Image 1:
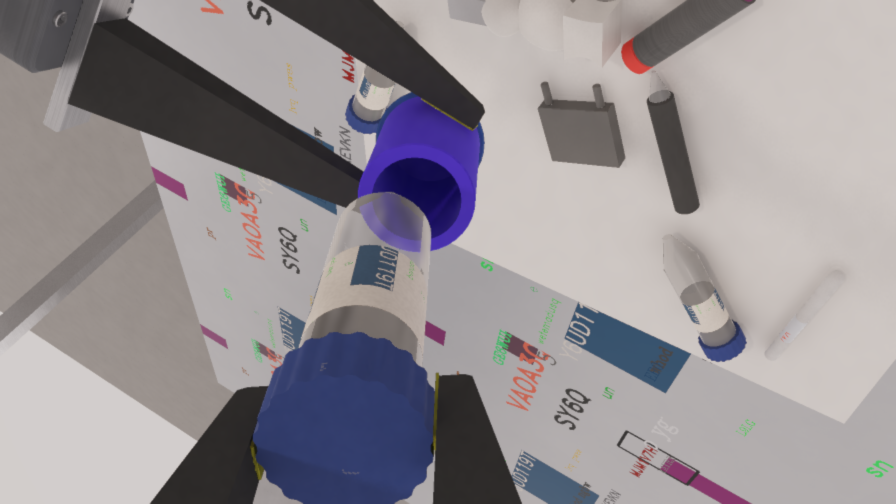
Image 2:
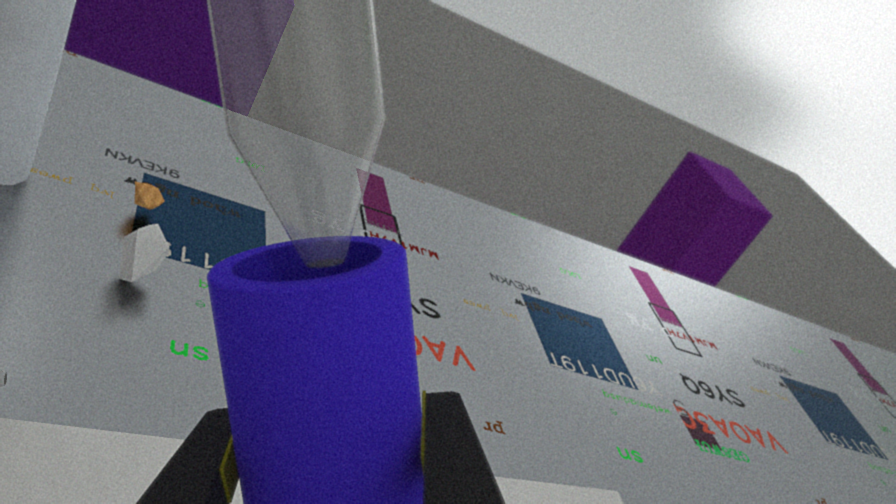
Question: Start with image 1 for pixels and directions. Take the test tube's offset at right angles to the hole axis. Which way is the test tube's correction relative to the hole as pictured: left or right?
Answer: Right
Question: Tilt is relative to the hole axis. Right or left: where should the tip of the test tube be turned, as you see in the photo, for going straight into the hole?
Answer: right
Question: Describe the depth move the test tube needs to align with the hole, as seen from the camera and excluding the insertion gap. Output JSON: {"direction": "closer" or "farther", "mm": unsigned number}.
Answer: {"direction": "closer", "mm": 2.3}
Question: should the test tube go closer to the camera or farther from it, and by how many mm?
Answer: closer to the camera, 2.3 mm
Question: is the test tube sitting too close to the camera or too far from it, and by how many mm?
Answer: too far from the camera, 2.3 mm
